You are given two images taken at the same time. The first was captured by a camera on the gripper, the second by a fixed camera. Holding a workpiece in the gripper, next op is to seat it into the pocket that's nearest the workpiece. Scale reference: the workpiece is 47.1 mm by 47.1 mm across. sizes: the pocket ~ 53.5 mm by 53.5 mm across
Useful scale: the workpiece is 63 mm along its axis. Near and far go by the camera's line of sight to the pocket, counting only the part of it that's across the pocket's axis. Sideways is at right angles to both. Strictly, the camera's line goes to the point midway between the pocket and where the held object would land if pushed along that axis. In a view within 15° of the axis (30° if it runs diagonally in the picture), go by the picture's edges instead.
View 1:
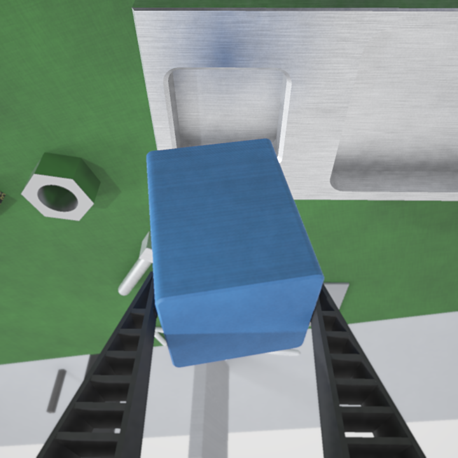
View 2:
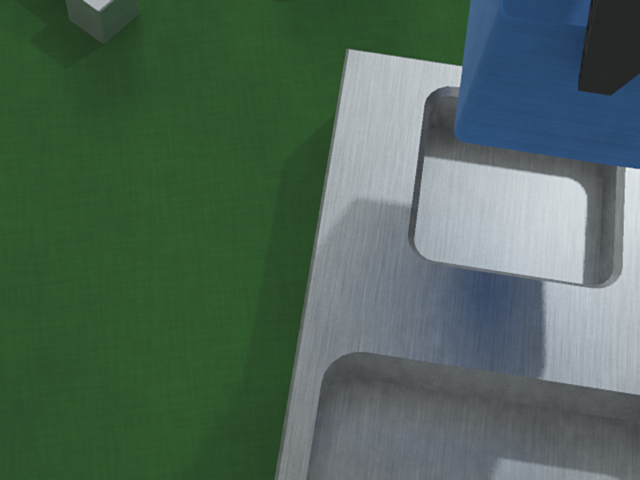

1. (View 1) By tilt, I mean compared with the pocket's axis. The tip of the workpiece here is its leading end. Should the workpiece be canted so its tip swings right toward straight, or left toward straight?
Right
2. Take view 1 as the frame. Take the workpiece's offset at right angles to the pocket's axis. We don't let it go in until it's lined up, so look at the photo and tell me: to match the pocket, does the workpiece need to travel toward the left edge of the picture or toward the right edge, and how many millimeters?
Toward the right edge, 5.6 mm
